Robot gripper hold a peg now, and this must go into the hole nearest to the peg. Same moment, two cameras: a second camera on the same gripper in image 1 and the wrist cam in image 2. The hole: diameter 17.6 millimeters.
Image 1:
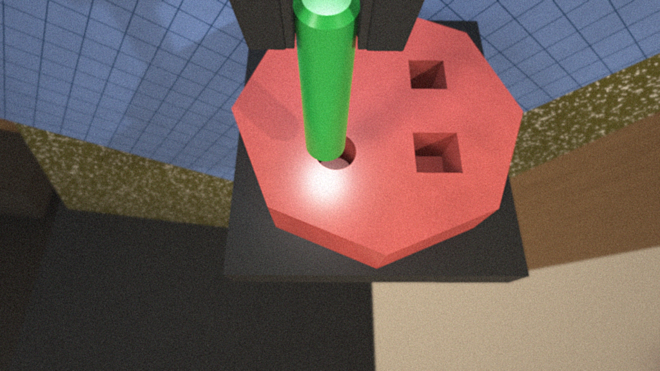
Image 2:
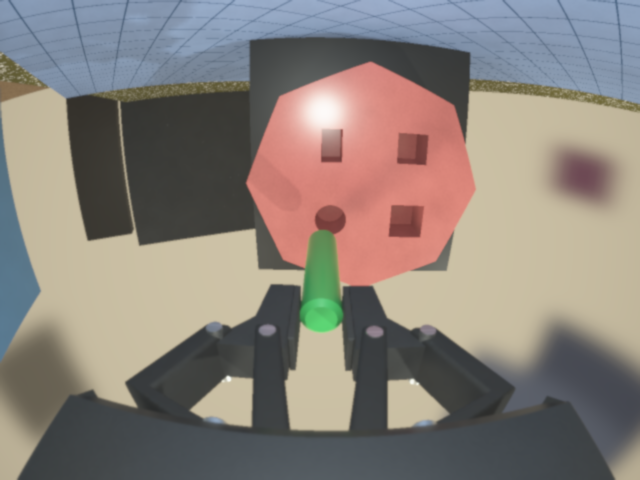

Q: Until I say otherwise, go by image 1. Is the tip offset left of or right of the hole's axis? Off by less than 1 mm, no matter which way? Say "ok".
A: Left

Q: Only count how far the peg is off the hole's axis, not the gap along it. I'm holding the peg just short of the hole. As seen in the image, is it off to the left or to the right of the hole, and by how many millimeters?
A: To the left, 4.1 mm

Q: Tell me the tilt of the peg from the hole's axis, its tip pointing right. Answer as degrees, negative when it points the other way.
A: 0.0

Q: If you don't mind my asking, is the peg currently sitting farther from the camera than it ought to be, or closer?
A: closer

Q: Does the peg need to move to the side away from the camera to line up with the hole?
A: Yes

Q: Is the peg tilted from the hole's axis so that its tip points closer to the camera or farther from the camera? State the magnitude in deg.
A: 0.0°
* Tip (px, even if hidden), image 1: (325, 146)
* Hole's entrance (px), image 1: (335, 151)
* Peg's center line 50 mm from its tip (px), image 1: (326, 50)
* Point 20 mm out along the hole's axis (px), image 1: (337, 126)
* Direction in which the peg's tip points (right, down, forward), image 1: [-0.02, 0.39, 0.92]
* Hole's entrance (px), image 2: (330, 220)
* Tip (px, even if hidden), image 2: (322, 241)
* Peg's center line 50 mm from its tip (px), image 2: (321, 294)
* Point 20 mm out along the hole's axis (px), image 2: (331, 233)
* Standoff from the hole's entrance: 15.7 mm
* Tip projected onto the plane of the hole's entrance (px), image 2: (322, 230)
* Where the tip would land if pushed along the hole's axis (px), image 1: (325, 164)

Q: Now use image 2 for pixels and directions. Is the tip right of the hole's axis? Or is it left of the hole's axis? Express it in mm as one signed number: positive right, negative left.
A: -4.5

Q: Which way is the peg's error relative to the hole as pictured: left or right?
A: Left
